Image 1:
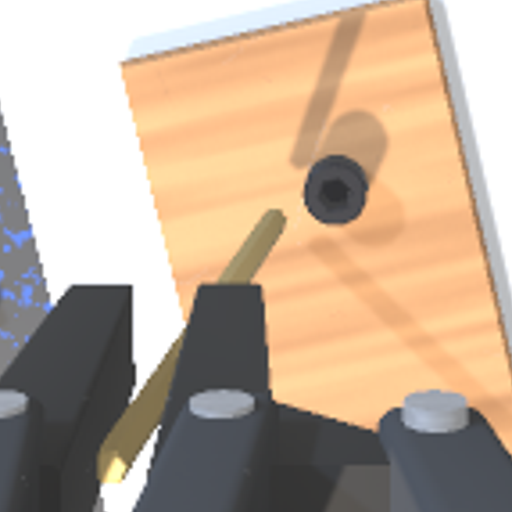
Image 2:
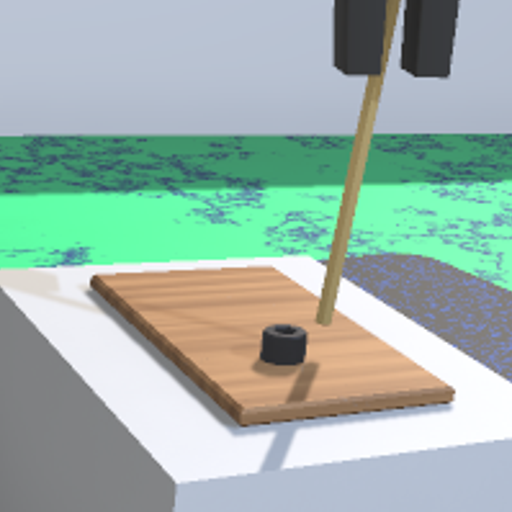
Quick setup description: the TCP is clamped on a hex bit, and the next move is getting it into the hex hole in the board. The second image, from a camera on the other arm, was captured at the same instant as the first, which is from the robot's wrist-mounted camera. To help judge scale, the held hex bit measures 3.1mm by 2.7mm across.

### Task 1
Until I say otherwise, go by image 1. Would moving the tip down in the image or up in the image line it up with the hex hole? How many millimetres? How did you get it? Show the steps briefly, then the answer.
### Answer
Tip at (275, 220), hex hole at (335, 195)
Gap along the axis ≈ 0.3 mm
Pushed straight in, it lands at (275, 219)
Its miss has a component of 24.6 px down in the image
Scale that way ≈ 8.37 px/mm
Offset = 24.6 / 8.37 = 2.9 mm
=> Up, 2.9 mm
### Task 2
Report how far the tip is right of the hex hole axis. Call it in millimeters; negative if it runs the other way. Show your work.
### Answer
Tip at (275, 220), hex hole at (335, 195)
Gap along the axis ≈ 0.3 mm
Pushed straight in, it lands at (275, 219)
Its miss has a component of 59.7 px left
Scale that way ≈ 8.49 px/mm
Offset = 59.7 / 8.49 = 7.0 mm
=> -7.0
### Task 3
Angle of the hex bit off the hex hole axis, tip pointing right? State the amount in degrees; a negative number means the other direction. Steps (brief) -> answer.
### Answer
Tip at (275, 220)
50 mm back along its center line: (173, 371)
If it were straight, that would be at (234, 354)
The difference has a component of 61.3 px left
At about 10.96 px/mm, that's 61.3 / 10.96 = 5.6 mm
Its rear end leans asin(5.6 / 50) = 6° that way, so its tip points right
=> 6
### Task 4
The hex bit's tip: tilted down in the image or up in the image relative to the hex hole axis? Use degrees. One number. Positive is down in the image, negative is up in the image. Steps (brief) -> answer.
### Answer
Tip at (275, 220)
50 mm back along its center line: (173, 371)
If it were straight, that would be at (234, 354)
The difference has a component of 18.5 px down in the image
At about 10.72 px/mm, that's 18.5 / 10.72 = 1.7 mm
Its rear end leans asin(1.7 / 50) = 2° that way, so its tip points up in the image
=> -2
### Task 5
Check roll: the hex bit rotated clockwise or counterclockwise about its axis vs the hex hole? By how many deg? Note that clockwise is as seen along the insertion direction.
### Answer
Can't tell exactly from this view: probably between 14° clockwise and 18° counterclockwise. I'd look again from closer, or from another side.
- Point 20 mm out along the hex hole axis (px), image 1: (327, 238)
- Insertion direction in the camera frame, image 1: [0.02, -0.12, 0.99]
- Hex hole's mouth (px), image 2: (285, 330)
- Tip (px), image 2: (322, 323)
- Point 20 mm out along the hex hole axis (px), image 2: (298, 214)
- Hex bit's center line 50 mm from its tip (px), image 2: (384, 39)
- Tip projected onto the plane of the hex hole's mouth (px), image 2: (322, 325)
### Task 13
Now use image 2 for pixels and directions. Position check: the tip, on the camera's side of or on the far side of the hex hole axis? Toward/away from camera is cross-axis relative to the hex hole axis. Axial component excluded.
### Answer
Far side
